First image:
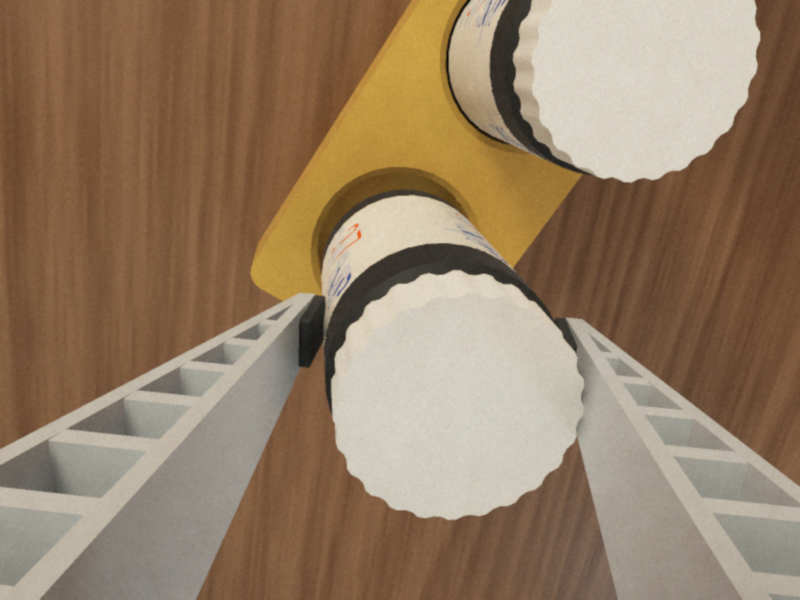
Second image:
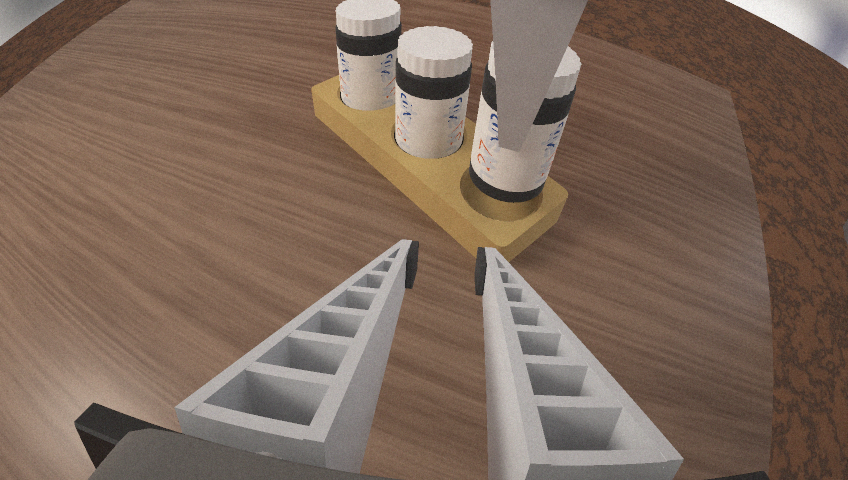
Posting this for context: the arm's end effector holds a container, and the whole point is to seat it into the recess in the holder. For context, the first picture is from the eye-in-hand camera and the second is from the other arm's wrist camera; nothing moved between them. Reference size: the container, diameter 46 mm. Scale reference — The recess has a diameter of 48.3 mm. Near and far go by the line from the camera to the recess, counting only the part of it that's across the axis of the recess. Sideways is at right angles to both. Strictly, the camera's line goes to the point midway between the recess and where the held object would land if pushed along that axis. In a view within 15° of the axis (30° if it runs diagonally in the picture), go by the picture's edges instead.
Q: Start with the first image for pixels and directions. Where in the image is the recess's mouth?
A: (397, 253)
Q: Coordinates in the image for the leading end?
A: (401, 267)
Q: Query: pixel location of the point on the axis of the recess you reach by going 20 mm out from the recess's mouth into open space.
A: (405, 273)
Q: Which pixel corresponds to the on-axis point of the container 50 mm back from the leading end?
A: (429, 335)
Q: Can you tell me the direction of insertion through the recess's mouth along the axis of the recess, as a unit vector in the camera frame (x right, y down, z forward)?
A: [-0.12, -0.34, 0.93]
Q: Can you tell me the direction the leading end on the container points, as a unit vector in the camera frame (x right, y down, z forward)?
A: [-0.12, -0.34, 0.93]
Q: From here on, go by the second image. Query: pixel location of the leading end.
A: (506, 176)
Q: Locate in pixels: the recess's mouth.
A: (501, 188)
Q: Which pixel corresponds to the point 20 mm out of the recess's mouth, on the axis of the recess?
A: (507, 165)
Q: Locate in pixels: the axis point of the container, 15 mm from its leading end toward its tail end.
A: (511, 157)
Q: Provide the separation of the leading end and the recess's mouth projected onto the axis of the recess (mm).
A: 11.3 mm
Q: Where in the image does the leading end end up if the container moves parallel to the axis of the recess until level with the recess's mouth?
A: (503, 188)
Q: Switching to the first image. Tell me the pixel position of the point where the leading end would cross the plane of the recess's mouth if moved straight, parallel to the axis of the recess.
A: (397, 256)
